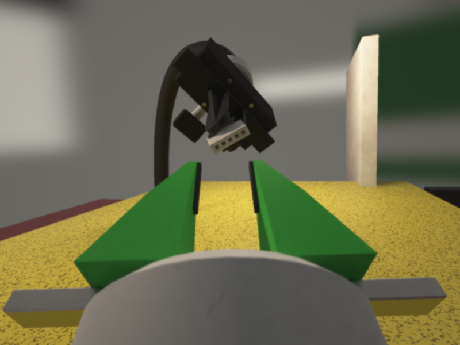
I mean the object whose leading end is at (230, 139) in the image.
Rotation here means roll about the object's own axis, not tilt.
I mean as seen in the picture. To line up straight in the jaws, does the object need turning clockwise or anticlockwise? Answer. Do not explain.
anticlockwise
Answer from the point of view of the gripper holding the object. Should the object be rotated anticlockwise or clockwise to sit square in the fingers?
clockwise
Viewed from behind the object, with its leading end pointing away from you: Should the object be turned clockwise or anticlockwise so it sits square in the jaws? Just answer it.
clockwise
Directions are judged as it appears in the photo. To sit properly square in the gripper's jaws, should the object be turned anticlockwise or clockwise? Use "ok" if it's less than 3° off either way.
anticlockwise
